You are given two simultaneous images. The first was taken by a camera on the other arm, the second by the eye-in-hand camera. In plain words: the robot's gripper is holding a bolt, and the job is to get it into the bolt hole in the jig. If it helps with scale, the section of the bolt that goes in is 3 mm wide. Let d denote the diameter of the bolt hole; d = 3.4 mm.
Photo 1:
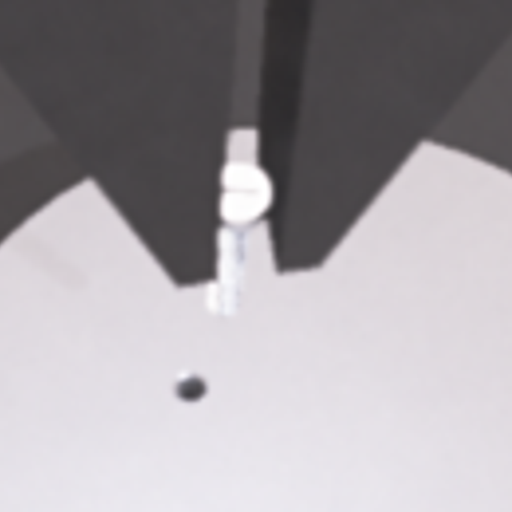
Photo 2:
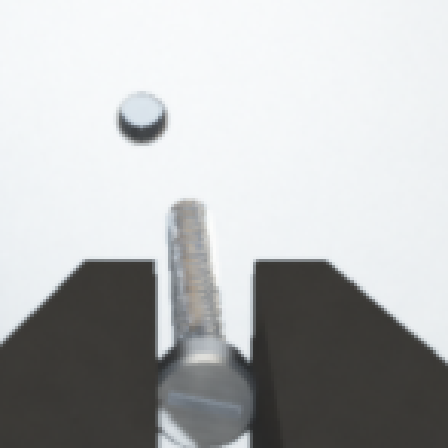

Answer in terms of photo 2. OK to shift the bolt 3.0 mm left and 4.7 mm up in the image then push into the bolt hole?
No. Swing the bolt's rear end 15° up in the image, pivoting on its tip. Then make that move, and guide it straight in.
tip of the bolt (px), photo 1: [224, 303]
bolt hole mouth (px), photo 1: [190, 387]
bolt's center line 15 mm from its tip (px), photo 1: [231, 241]
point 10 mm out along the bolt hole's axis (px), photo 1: [188, 332]
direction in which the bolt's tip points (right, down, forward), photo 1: [-0.02, 0.28, 0.96]
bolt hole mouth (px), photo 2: [141, 119]
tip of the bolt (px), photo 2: [188, 218]
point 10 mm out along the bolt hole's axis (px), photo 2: [141, 130]
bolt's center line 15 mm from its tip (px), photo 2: [197, 319]
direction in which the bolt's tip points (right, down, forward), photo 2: [-0.01, -0.47, 0.88]
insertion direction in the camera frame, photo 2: [0.00, -0.22, 0.97]
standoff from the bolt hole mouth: 20.5 mm
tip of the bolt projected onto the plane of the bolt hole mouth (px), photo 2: [182, 183]
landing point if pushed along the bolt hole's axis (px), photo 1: [225, 419]
